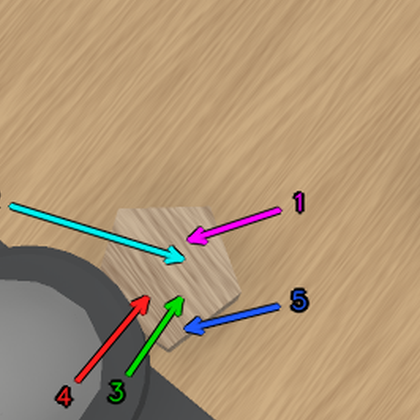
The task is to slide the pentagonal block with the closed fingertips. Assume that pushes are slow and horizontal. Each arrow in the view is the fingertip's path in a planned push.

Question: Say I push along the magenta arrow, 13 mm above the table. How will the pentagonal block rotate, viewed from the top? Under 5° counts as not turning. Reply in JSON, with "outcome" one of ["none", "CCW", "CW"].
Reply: {"outcome": "CCW"}
